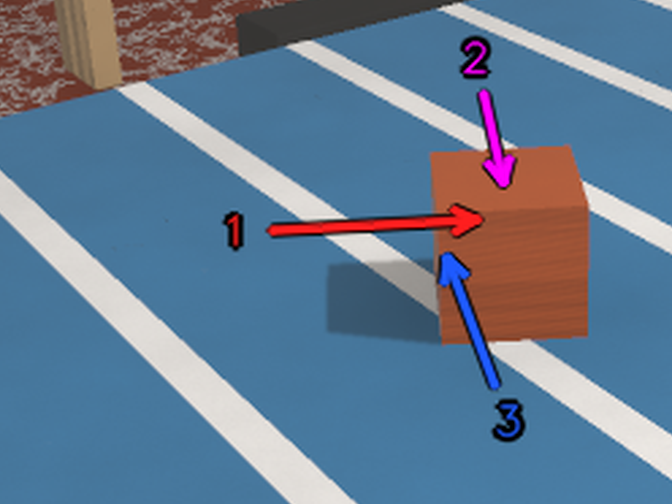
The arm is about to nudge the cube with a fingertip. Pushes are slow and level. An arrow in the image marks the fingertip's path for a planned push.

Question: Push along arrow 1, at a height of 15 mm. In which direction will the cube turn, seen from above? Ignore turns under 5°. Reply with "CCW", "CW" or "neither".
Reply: CW

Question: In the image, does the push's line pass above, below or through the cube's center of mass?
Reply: Above it

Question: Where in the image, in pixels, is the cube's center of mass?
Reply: (507, 243)

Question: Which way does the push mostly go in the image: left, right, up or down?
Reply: right
